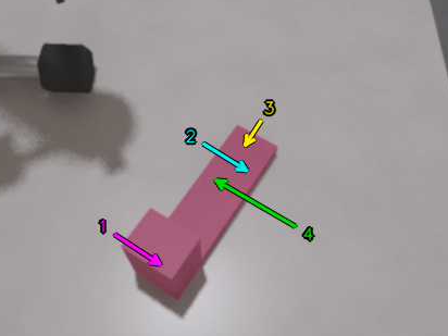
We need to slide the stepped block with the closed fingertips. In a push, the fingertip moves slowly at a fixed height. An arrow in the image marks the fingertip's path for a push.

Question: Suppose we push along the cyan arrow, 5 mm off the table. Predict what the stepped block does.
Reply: It slides, and turns clockwise by about 20° (seen from above).
